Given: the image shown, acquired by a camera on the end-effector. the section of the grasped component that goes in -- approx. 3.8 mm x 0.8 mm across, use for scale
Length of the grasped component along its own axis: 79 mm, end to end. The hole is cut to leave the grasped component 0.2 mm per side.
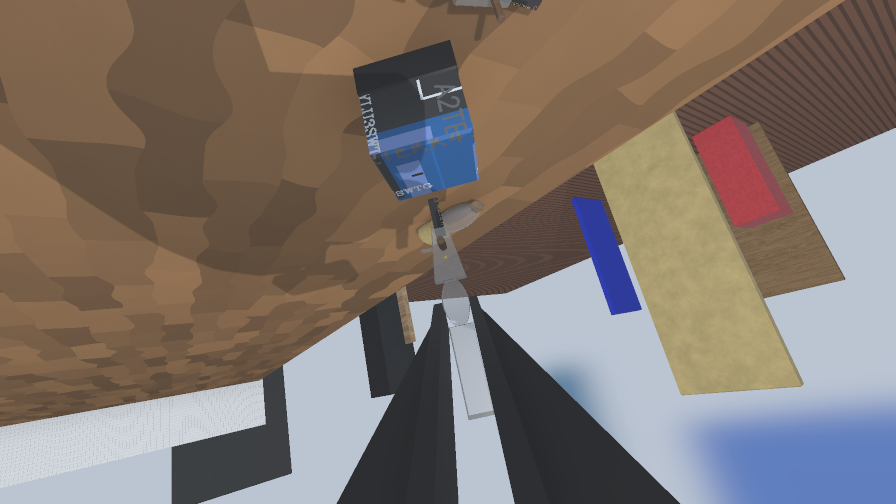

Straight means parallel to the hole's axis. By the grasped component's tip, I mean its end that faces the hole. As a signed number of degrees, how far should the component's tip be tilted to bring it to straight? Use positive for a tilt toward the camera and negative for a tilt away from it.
-5°
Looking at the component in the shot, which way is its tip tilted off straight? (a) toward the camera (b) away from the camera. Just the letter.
a
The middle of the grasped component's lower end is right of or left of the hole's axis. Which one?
right
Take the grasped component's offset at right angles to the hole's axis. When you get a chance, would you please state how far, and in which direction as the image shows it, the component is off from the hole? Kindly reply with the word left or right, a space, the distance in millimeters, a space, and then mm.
right 3.7 mm
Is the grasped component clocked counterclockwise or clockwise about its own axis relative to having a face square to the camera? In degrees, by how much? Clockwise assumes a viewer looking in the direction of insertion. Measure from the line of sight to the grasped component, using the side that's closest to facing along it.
Unclear from this view: somewhere between 20° clockwise and 27° counterclockwise. I'd look again from closer, or from another side.
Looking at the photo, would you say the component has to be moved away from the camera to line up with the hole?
Yes
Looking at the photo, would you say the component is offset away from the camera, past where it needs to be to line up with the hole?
No
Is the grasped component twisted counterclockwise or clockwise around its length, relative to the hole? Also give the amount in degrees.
Hard to tell from this view: somewhere between 17° clockwise and 30° counterclockwise. A closer look or another angle would help.
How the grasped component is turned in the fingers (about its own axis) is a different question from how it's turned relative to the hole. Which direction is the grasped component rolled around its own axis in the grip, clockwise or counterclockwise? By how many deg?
Can't tell exactly from this view: probably between 24° clockwise and 23° counterclockwise. A closer look or another angle would help.
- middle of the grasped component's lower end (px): (432, 198)
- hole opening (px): (417, 174)
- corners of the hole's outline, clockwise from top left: (412, 175), (422, 172), (423, 174), (412, 176)
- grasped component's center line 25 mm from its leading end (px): (446, 261)
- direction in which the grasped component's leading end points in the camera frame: [-0.21, -0.95, 0.22]
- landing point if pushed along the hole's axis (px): (425, 165)
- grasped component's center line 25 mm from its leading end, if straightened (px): (446, 260)
